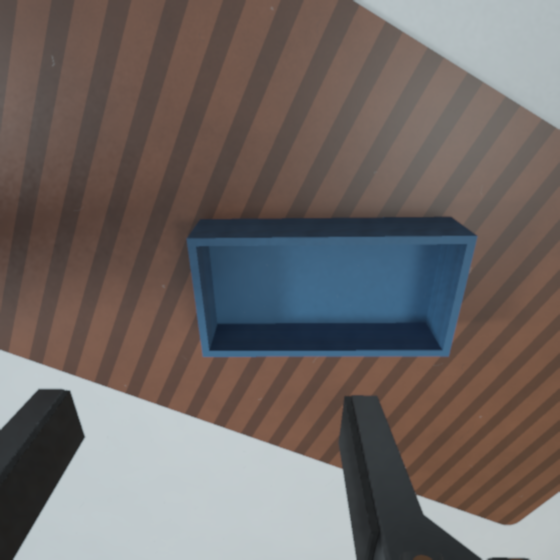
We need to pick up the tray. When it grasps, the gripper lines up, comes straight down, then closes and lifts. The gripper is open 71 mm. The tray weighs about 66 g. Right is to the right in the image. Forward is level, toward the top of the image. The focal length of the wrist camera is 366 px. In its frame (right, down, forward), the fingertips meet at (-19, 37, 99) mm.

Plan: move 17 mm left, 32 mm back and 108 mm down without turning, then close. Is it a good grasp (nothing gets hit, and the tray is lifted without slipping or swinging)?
Yes

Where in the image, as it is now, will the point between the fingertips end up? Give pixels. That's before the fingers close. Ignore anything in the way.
(220, 308)

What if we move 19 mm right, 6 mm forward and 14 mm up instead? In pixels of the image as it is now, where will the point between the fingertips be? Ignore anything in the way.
(277, 445)

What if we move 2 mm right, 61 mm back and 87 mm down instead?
(252, 373)
